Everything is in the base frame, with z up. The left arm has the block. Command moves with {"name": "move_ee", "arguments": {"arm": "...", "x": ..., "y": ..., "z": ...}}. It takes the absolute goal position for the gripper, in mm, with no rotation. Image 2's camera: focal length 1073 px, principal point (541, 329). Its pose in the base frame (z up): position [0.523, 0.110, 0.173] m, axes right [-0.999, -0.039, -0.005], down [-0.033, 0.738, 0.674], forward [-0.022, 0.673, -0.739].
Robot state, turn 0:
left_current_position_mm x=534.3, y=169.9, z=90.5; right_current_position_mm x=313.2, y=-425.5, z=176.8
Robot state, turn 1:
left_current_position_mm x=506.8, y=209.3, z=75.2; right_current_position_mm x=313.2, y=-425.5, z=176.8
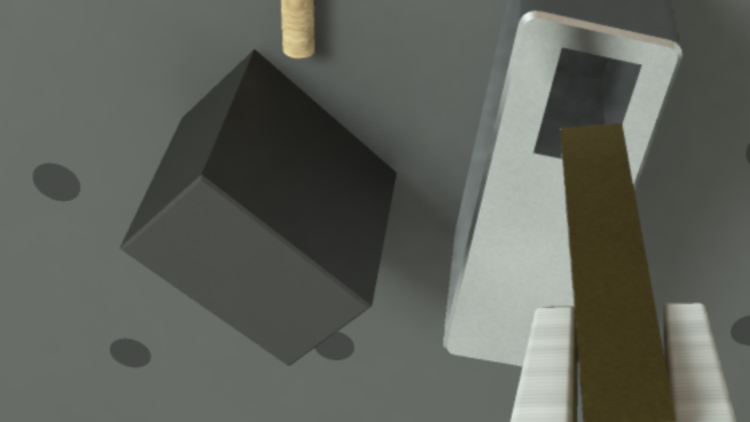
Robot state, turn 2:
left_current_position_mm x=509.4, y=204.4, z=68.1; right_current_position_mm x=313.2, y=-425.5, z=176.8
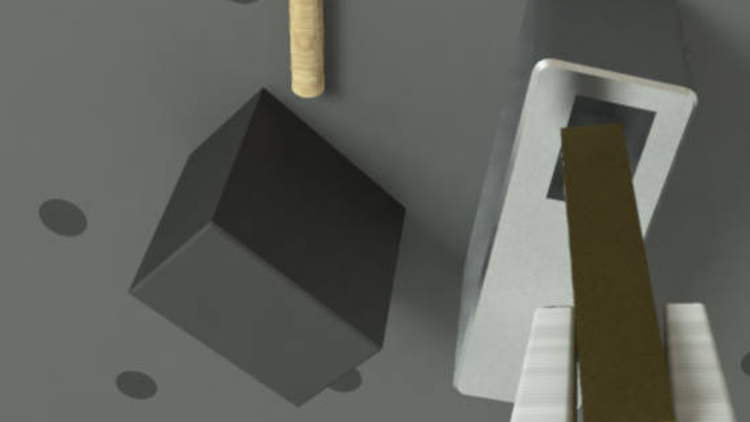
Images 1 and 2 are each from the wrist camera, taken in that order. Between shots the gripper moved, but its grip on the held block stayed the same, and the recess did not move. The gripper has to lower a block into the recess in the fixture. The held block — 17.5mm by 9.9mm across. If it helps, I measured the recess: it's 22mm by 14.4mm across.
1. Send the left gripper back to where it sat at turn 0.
{"name": "move_ee", "arguments": {"arm": "left", "x": 534.3, "y": 169.9, "z": 90.5}}
